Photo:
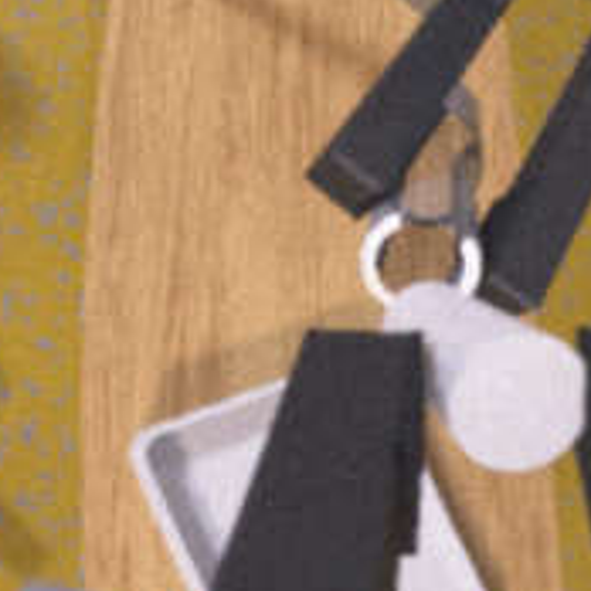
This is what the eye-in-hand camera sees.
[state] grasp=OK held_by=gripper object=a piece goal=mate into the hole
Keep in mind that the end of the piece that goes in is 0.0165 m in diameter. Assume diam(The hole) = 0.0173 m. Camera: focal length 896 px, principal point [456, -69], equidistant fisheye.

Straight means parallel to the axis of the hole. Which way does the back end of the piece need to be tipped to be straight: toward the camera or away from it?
The back end needs to be tipped away from the camera.
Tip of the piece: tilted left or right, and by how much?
Left by 15°
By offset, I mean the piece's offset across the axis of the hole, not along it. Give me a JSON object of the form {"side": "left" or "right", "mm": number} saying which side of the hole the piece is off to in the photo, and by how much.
{"side": "right", "mm": 2.6}
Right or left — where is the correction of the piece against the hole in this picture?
Left
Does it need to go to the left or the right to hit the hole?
left
